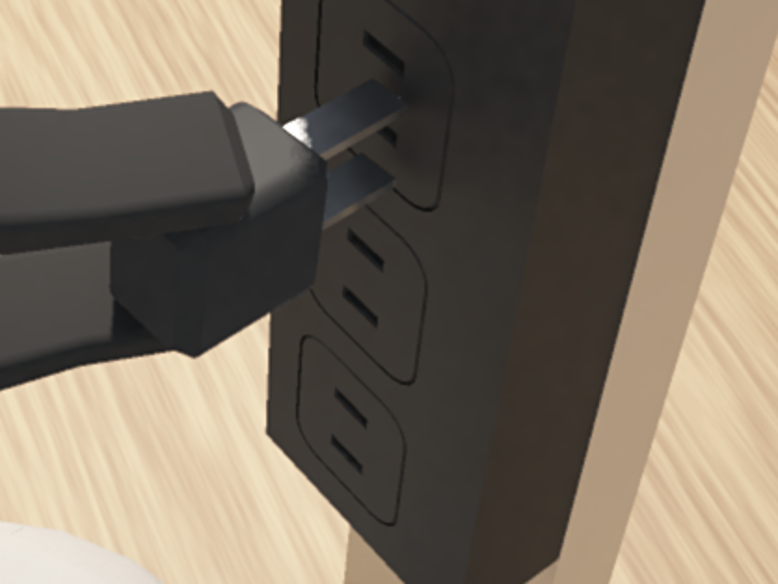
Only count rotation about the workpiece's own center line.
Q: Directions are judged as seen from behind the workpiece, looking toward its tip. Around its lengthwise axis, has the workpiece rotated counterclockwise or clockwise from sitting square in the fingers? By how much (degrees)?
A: counterclockwise, 14°
